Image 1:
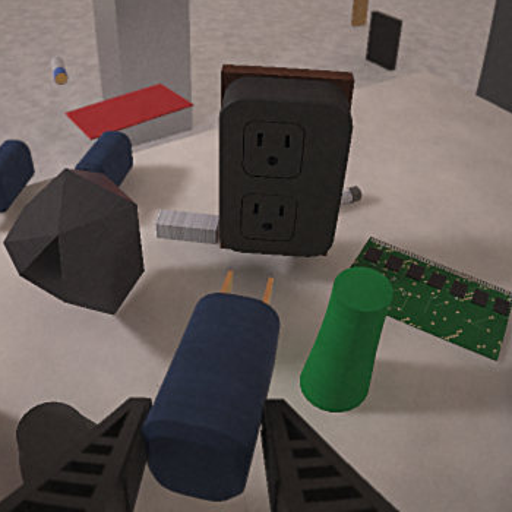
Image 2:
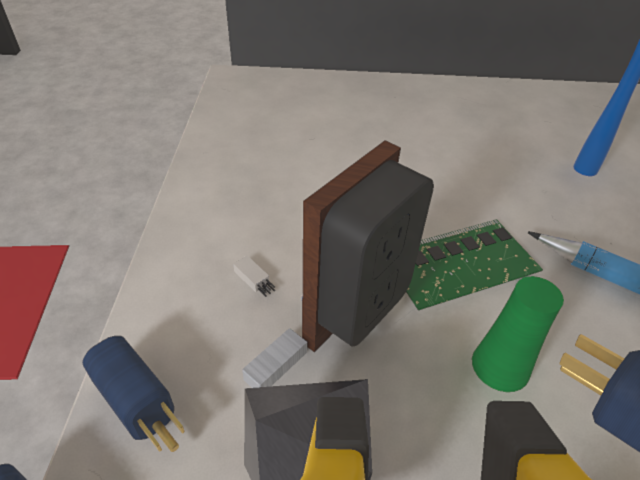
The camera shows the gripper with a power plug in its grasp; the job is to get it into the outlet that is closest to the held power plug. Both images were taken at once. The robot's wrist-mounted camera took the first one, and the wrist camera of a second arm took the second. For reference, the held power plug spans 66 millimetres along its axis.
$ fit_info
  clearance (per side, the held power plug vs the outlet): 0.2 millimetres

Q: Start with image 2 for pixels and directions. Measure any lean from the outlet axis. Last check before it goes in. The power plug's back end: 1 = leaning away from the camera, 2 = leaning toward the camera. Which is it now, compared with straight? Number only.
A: 2

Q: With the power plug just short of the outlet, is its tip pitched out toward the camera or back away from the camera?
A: Back away from the camera

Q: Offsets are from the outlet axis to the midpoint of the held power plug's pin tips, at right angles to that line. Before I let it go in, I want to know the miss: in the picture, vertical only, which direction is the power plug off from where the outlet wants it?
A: Down

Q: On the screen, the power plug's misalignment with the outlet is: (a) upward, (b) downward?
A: (b) downward

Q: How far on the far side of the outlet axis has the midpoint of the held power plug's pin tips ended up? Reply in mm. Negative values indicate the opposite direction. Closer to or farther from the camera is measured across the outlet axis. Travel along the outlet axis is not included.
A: -3.3

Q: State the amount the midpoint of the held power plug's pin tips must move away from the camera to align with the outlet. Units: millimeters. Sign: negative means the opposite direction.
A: 3.3
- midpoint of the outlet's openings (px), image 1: (273, 150)
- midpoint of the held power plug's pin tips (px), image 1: (249, 293)
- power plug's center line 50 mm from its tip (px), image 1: (209, 420)
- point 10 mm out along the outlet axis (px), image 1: (272, 162)
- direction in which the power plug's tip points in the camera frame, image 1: [0.23, -0.42, 0.88]
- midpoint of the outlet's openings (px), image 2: (391, 247)
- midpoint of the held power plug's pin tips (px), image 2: (566, 356)
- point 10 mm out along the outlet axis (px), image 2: (408, 257)
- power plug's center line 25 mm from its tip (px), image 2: (630, 395)
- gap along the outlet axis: 88.1 mm
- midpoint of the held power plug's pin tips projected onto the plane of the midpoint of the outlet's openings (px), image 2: (386, 251)
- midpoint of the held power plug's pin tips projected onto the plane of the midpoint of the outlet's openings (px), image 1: (263, 149)

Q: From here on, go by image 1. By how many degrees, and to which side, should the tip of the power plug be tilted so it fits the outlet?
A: 7.2° to the left

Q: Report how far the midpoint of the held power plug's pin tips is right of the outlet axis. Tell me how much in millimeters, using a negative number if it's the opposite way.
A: -4.5

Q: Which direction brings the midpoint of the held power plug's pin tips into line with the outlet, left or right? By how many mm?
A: right, 4.5 mm
